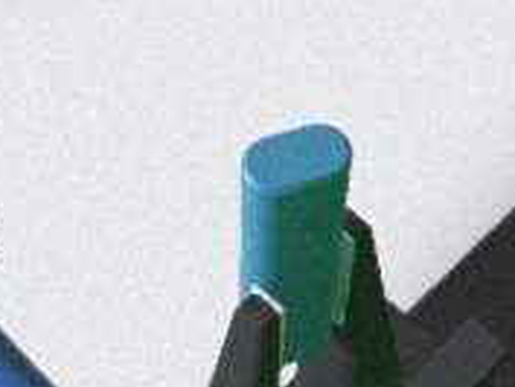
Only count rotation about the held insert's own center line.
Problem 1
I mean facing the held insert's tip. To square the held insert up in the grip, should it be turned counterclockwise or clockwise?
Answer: Counterclockwise

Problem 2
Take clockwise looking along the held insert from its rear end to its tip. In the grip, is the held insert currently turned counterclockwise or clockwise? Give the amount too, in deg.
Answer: 28° counterclockwise

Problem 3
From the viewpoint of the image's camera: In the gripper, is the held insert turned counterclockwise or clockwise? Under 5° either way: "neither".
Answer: Clockwise
